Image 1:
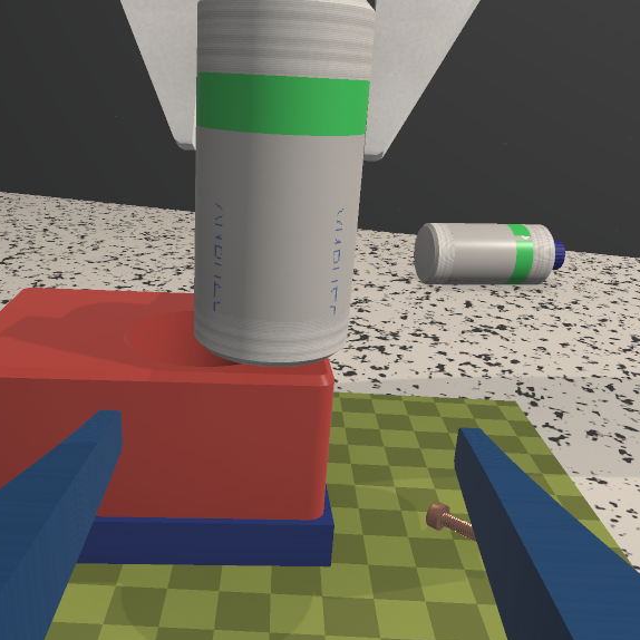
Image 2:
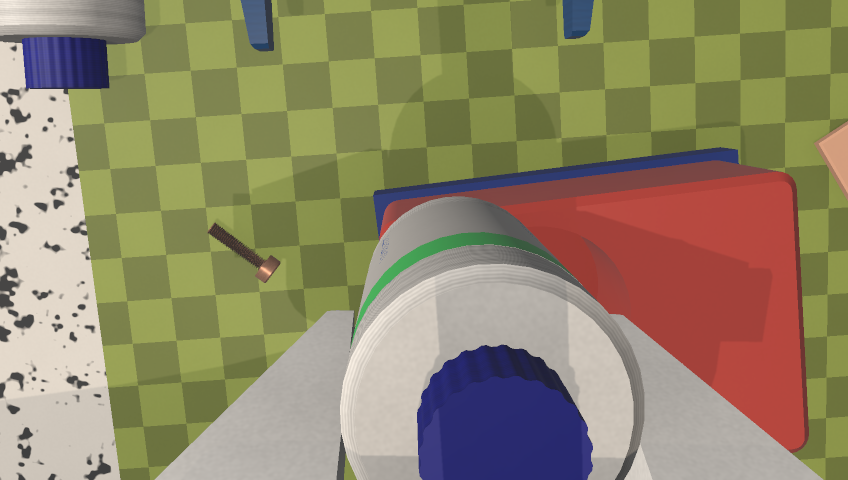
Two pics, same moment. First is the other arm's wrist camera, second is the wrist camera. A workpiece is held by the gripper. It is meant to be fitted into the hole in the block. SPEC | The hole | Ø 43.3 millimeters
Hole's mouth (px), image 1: [204, 335]
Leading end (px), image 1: [270, 340]
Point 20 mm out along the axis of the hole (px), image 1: [205, 265]
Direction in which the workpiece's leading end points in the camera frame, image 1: [-0.05, 0.94, 0.33]
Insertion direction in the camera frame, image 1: [-0.05, 0.94, 0.33]
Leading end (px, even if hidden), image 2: [456, 283]
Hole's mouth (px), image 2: [537, 319]
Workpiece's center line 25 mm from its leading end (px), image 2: [464, 311]
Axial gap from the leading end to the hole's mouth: 3.8 mm
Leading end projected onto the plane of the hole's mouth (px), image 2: [455, 279]
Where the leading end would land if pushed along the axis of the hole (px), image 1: [269, 353]

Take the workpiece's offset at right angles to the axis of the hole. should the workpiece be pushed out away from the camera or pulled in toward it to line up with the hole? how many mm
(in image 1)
pushed out away from the camera, 11.7 mm

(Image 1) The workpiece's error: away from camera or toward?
Toward the camera.

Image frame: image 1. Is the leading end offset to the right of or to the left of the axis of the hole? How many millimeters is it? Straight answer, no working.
17.5 mm right

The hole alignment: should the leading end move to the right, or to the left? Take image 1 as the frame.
Left
